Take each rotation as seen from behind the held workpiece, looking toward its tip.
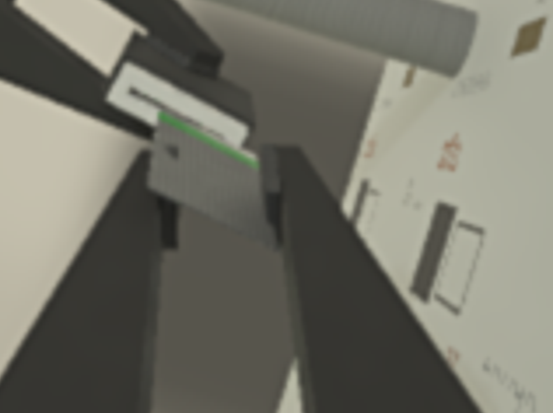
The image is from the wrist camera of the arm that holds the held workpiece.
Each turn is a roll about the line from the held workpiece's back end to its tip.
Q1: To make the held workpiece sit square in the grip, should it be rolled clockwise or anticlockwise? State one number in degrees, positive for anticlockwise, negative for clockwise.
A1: +30
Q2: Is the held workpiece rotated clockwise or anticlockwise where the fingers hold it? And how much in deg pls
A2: 30° clockwise
